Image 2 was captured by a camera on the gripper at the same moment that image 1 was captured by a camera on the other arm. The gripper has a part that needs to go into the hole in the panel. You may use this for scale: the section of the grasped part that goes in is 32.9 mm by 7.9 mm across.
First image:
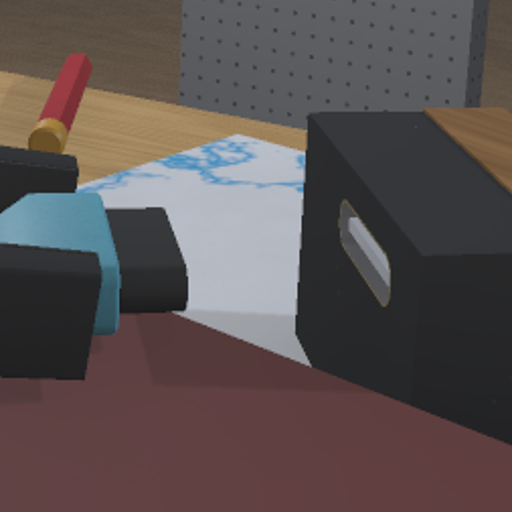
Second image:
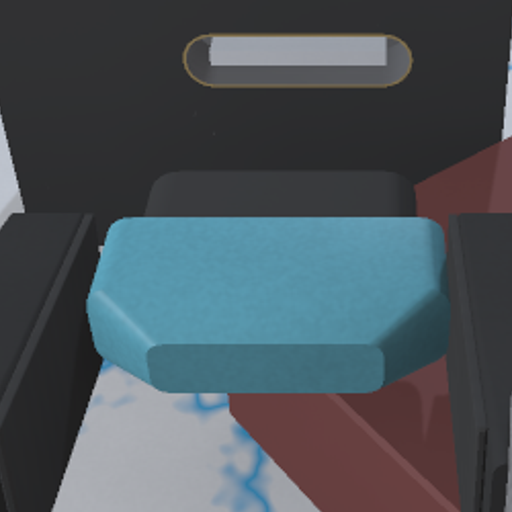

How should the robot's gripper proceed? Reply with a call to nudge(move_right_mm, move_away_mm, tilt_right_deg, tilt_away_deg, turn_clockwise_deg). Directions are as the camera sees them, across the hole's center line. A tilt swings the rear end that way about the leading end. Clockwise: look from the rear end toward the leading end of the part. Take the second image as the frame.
nudge(0.0, -0.1, 0, 0, 0)
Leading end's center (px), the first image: [174, 256]
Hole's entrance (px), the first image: [363, 250]
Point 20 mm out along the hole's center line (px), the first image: [249, 254]
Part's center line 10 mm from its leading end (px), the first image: [113, 258]
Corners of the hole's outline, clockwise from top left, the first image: [342, 196], [391, 263], [387, 311], [339, 239]
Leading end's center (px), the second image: [283, 195]
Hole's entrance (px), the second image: [297, 61]
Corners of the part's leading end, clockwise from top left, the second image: [149, 170], [414, 170], [412, 220], [157, 220]
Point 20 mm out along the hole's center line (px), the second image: [290, 137]
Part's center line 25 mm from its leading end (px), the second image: [268, 340]
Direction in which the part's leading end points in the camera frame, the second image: [0.00, -0.60, 0.80]
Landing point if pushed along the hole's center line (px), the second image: [297, 61]
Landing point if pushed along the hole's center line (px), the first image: [363, 251]
